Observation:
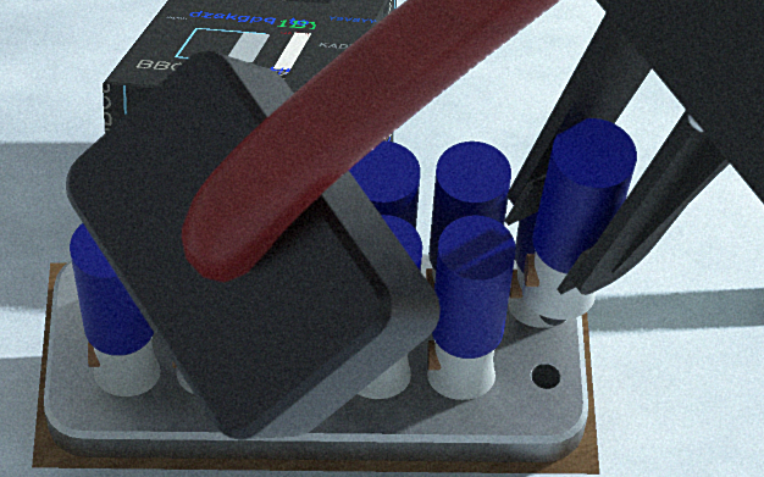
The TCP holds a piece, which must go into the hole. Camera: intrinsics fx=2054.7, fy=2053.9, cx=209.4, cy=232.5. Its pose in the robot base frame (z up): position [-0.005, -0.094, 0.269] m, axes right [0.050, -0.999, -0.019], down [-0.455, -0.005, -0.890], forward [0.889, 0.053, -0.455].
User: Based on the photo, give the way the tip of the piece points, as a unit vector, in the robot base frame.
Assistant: [0.52, 0.03, -0.85]
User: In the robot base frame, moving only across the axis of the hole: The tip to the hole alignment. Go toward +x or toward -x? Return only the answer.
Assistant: +x
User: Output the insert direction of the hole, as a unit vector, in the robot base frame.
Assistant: [0.49, 0.00, -0.87]
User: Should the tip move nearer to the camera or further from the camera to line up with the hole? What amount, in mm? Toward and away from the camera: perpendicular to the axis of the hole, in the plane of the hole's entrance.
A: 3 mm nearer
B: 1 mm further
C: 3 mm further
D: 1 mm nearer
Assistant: B
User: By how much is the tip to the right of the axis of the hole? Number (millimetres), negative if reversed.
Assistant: -1
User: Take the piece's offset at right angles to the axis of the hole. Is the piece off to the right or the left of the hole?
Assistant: It's off to the left.
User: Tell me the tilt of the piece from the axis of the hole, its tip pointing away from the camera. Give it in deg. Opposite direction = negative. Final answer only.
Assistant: 1
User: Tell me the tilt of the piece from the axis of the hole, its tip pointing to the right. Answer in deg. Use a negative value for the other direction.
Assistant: -2
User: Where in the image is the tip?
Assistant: [553, 313]
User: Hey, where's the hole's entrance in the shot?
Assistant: [545, 375]
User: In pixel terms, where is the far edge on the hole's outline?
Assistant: [548, 363]
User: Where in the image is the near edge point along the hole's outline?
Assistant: [543, 388]
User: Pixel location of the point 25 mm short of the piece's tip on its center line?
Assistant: [568, 256]
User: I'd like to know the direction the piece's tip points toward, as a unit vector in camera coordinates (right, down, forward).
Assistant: [0.02, 0.52, 0.85]
